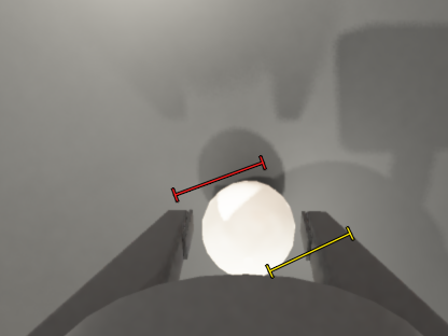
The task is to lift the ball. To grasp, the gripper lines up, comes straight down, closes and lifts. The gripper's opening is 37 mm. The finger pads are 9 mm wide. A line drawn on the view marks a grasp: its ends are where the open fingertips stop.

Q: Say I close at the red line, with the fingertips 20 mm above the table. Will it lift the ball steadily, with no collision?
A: No
